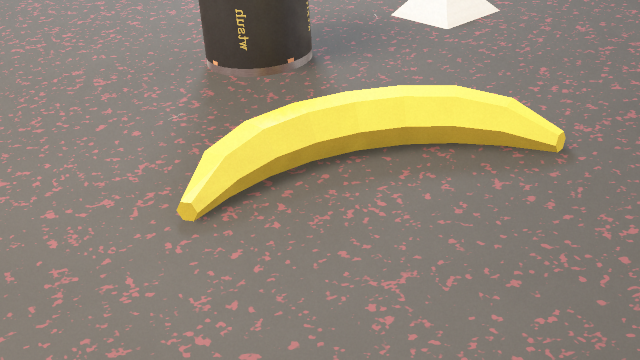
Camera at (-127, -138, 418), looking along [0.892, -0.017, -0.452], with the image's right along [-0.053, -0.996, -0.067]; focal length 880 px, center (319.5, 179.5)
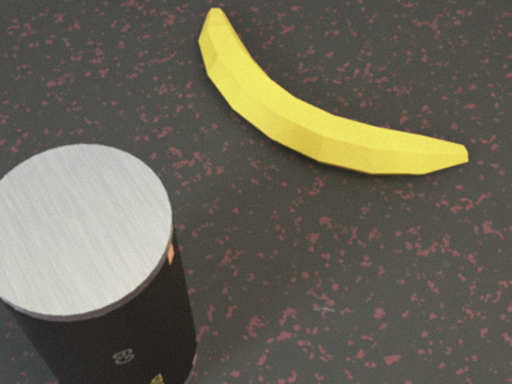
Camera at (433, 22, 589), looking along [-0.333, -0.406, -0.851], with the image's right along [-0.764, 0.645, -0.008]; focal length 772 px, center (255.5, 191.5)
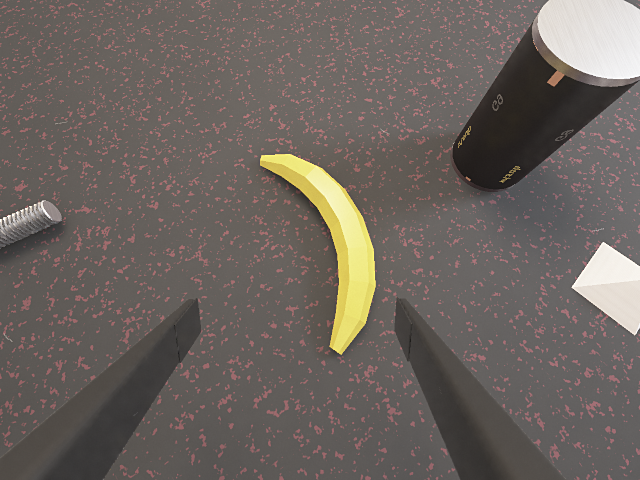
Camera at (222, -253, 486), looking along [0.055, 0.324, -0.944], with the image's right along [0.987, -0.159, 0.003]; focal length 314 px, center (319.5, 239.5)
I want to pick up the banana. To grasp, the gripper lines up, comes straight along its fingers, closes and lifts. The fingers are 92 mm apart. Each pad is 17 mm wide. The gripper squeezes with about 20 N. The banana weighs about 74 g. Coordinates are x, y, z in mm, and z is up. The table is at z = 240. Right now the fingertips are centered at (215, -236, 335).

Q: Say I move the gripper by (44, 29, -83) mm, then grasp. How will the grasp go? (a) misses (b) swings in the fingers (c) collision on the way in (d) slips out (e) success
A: e
